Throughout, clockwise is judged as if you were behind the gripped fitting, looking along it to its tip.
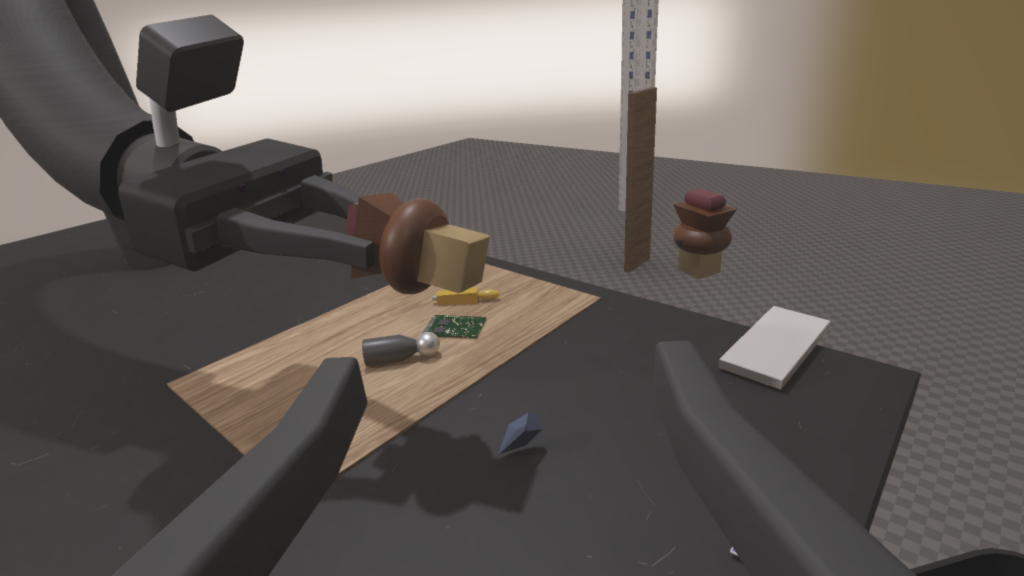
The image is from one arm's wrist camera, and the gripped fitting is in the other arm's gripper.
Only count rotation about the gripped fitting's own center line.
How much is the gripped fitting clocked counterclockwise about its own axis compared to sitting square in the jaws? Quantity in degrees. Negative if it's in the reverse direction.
+14

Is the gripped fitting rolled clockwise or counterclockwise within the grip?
counterclockwise
